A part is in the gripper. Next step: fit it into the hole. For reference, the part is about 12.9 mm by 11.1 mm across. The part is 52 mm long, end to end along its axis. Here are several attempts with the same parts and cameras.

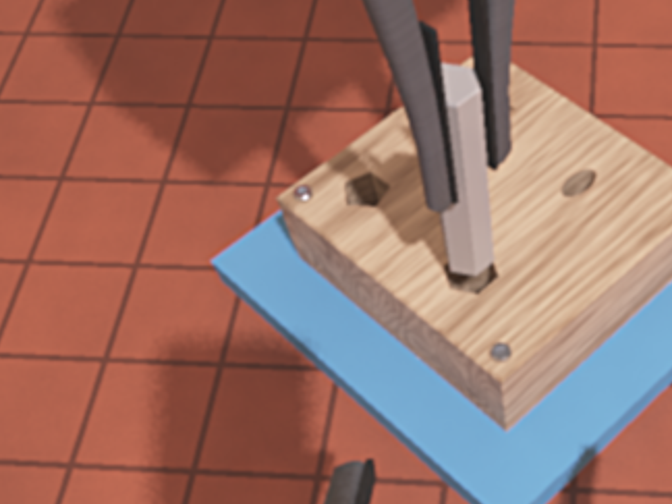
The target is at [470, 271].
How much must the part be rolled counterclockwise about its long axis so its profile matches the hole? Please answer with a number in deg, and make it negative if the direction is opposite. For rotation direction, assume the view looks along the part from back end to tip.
0
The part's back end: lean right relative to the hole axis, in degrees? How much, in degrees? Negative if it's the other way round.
0
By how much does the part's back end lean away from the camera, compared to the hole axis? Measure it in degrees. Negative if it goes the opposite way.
0

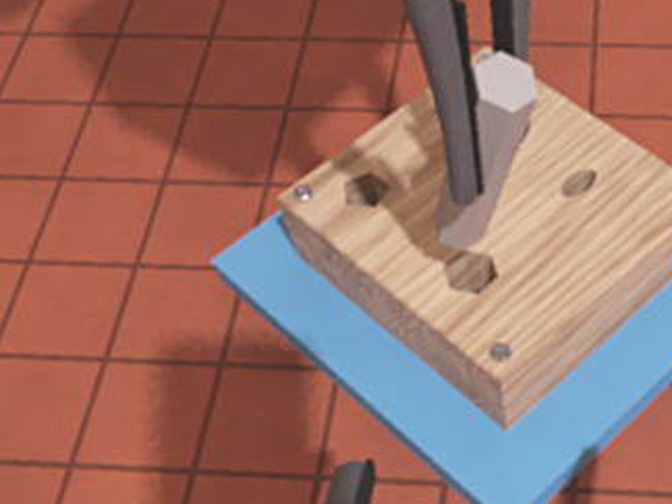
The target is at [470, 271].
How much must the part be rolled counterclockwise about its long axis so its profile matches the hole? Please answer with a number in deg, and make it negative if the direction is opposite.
4
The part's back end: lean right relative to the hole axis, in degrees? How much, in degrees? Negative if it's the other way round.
14
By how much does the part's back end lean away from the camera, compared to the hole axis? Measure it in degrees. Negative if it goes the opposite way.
-13

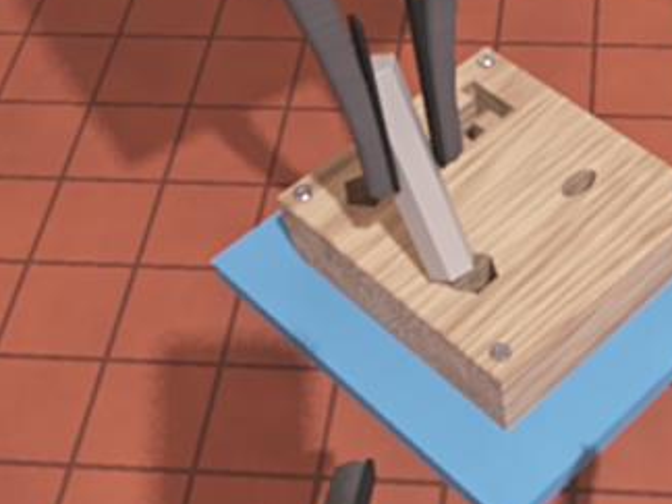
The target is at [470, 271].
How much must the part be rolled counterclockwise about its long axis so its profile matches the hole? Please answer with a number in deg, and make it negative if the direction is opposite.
12
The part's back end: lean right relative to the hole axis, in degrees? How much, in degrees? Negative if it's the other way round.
-12
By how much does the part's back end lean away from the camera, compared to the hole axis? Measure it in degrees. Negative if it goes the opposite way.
18

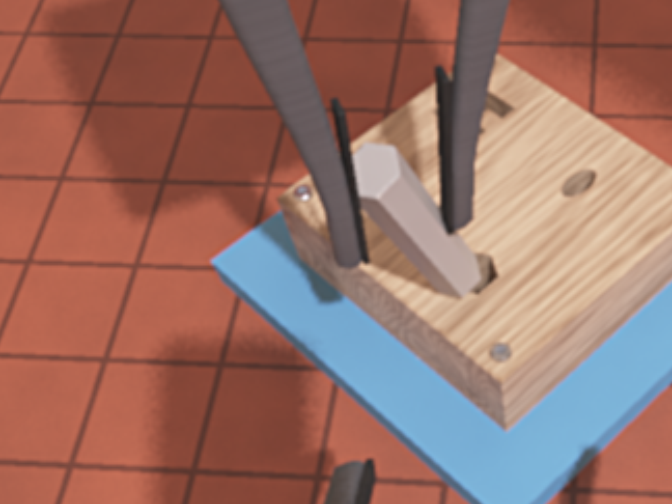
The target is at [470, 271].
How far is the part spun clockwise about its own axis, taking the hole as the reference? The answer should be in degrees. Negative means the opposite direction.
5
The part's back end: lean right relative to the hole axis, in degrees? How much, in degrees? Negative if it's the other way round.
-15
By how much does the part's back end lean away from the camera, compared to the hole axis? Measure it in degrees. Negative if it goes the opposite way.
-13

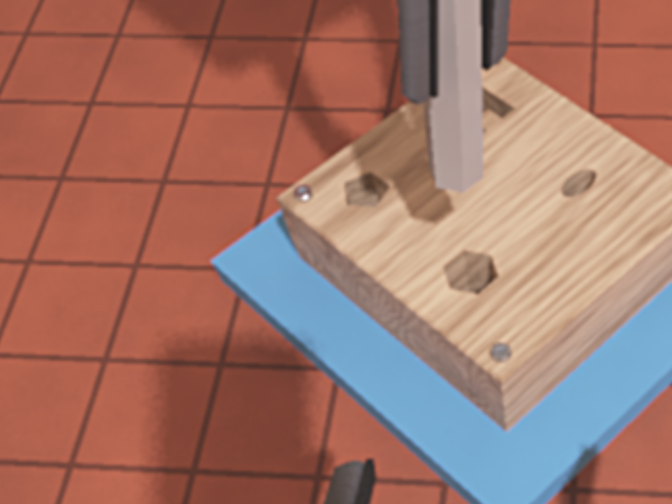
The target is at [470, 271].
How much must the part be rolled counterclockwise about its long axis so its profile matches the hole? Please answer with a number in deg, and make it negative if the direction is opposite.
-1
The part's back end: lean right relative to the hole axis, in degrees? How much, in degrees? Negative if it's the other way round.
3
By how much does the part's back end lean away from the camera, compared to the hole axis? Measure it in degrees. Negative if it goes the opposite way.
1

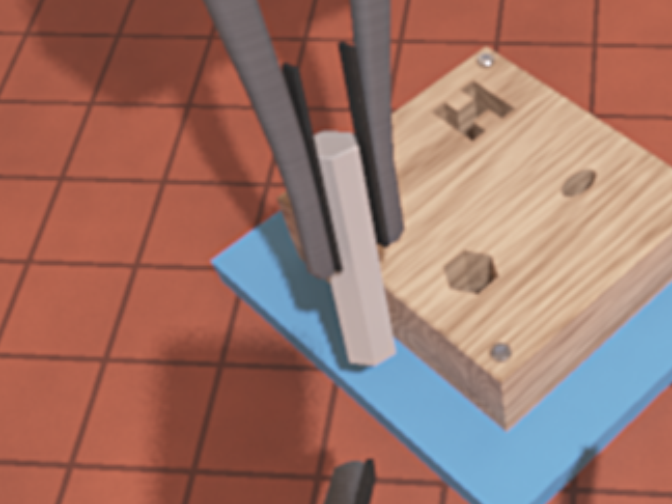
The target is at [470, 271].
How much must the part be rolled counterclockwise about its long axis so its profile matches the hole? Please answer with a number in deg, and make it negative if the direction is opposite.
0
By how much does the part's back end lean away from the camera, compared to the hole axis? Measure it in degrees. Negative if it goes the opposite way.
18

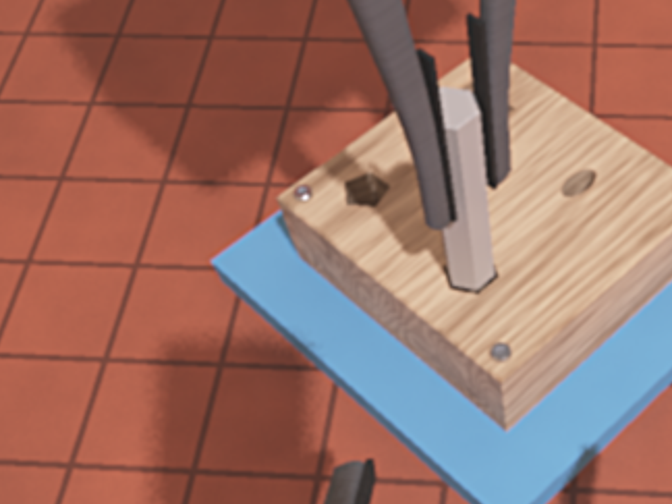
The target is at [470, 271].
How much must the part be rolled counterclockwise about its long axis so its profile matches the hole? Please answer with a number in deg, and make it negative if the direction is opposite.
0
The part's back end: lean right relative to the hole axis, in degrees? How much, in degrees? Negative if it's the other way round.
0
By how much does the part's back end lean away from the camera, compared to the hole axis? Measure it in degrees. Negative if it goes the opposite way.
0

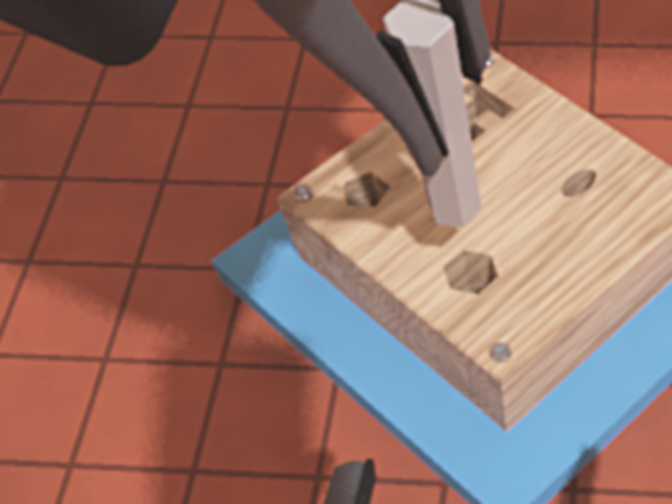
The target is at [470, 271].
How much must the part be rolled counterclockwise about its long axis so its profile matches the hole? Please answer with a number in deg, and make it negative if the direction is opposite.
-4
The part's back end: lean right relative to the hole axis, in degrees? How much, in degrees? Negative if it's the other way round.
-2
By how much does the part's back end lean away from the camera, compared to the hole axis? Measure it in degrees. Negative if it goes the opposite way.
-5
